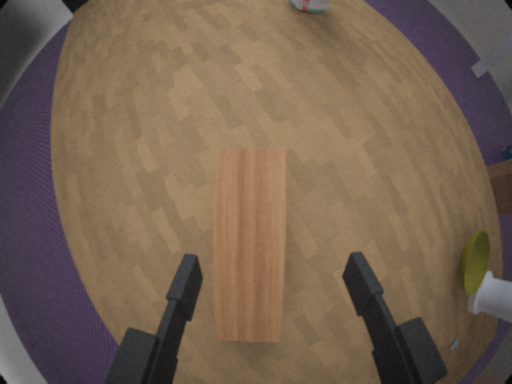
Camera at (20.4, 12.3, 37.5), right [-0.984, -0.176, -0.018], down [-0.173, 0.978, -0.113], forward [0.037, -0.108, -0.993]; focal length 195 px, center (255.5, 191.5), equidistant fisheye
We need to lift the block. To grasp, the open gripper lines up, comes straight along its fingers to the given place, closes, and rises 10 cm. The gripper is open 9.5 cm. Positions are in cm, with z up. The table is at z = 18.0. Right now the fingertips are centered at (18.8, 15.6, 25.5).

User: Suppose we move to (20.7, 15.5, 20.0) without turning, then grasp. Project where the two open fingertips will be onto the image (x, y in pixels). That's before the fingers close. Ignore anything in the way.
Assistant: (199, 246) and (302, 247)

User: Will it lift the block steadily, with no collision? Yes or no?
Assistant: Yes
